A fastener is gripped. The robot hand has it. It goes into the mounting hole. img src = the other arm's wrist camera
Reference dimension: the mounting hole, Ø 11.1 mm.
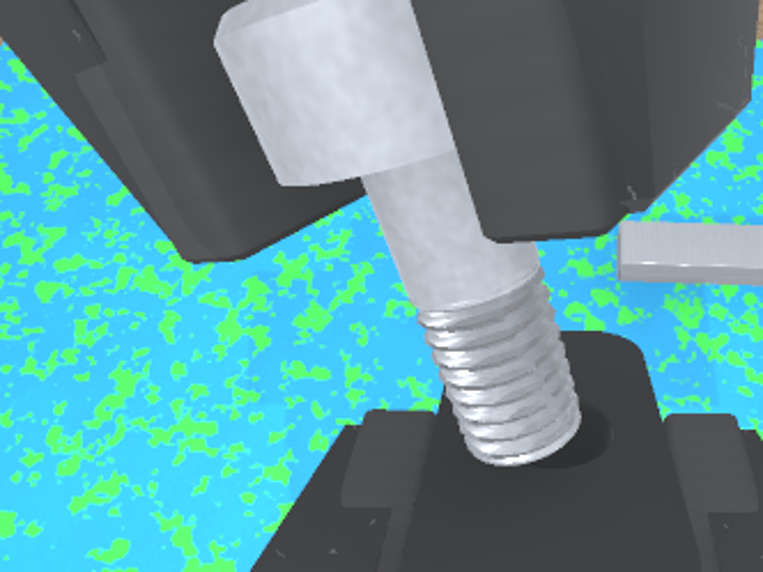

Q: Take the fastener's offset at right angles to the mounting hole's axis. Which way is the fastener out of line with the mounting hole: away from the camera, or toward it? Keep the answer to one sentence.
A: It is out of line toward the camera.
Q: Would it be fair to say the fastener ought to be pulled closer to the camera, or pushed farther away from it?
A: pushed
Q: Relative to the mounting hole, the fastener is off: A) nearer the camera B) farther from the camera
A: A
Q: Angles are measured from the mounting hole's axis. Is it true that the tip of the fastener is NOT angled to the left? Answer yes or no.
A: yes
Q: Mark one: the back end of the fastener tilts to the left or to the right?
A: left
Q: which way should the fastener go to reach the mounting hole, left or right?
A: right
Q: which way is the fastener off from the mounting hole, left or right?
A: left
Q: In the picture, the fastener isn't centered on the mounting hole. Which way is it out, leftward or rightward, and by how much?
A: Leftward, 2.3 mm
